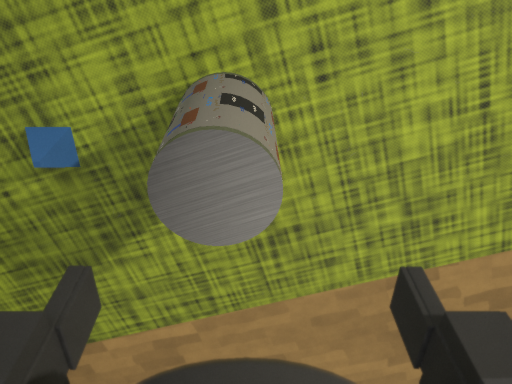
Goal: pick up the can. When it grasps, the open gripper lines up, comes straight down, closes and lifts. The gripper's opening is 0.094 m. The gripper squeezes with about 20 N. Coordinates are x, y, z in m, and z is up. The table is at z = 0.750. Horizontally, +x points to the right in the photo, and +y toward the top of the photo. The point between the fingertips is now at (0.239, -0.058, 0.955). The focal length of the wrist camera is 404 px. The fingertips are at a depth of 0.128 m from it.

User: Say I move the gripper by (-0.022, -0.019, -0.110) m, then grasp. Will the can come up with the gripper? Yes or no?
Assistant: Yes
